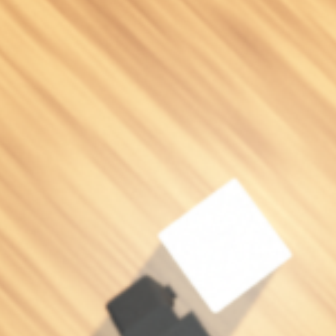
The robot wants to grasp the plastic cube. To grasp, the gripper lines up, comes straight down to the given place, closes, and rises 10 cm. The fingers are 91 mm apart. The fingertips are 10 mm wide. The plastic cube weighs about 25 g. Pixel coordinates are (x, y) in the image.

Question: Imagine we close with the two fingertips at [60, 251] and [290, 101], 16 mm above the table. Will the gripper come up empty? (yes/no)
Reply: yes
